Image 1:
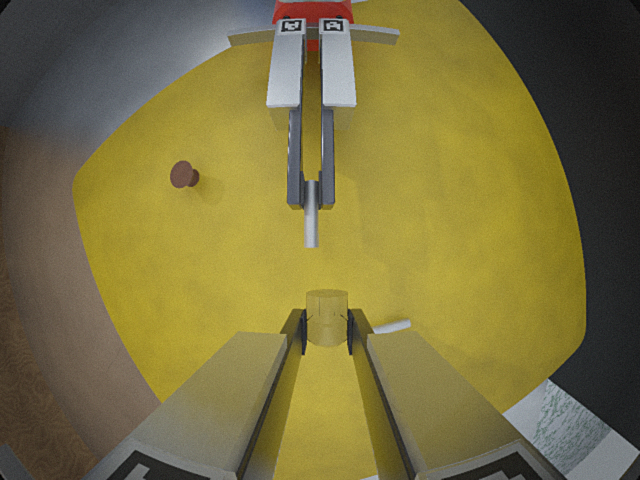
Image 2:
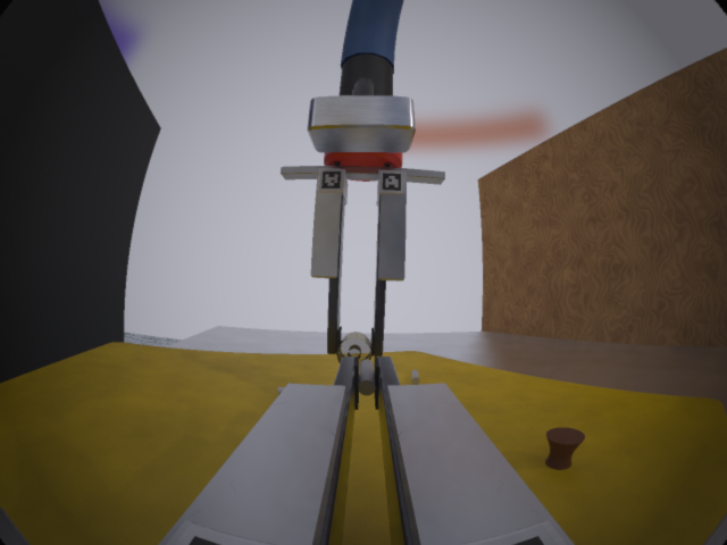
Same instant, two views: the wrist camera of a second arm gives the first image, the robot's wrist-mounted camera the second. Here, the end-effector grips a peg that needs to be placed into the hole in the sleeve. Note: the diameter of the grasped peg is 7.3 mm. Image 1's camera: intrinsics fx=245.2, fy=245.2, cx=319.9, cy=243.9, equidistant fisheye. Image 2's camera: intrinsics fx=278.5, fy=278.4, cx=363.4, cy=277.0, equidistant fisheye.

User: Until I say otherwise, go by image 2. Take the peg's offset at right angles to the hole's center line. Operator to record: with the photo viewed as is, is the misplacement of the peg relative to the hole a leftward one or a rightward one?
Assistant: Rightward
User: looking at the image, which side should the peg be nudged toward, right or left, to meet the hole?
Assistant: left
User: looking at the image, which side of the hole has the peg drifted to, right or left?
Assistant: right
